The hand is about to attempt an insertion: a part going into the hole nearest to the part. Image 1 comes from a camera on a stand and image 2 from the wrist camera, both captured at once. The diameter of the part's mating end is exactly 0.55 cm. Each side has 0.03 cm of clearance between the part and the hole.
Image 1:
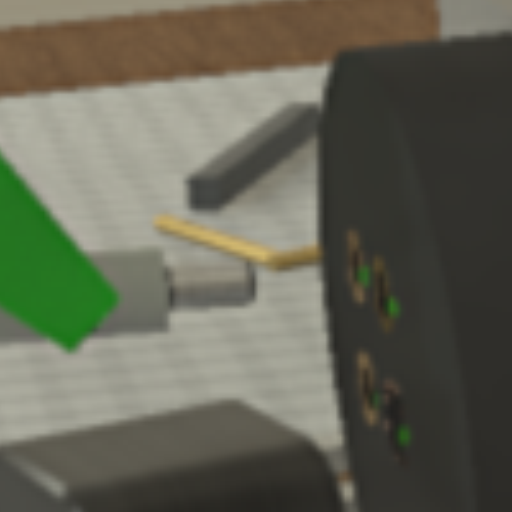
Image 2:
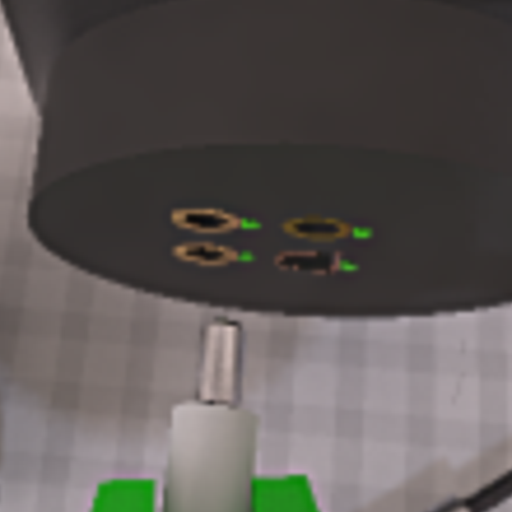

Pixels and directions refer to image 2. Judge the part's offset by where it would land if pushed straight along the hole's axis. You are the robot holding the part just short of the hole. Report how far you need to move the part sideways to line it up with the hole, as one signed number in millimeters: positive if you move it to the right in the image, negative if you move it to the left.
-3.6 mm
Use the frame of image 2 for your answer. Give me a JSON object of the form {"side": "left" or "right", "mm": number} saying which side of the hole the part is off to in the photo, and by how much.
{"side": "right", "mm": 3.6}
